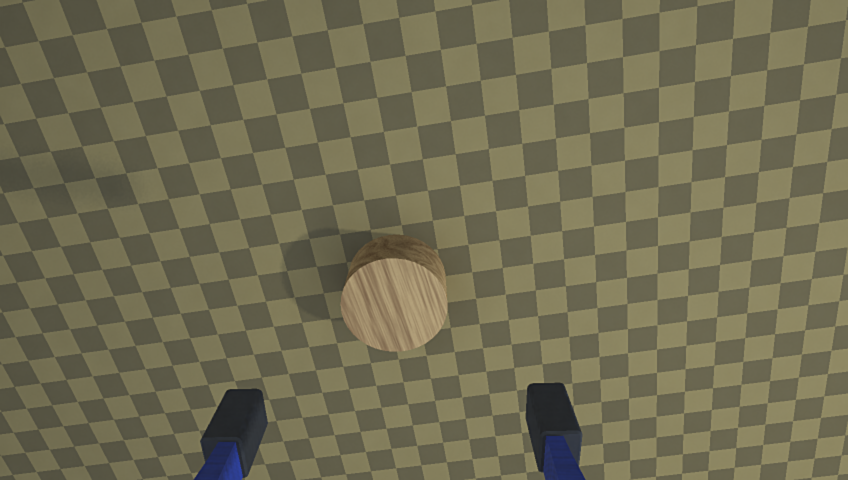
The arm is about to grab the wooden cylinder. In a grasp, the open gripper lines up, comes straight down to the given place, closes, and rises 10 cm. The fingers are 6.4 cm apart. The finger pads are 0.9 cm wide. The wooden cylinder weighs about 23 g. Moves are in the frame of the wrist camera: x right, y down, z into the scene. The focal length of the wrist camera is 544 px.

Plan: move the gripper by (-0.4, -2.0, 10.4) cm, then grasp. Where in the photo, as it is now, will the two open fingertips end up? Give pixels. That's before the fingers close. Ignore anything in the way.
(325, 287) and (471, 284)

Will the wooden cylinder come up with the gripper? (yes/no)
yes

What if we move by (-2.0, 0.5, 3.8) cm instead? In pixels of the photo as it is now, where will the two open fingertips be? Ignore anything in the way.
(236, 384) and (438, 380)

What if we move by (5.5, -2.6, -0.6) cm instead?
(490, 305) and (765, 299)

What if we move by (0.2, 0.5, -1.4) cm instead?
(254, 446) and (545, 441)

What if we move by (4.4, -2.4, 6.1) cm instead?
(437, 289) and (616, 284)
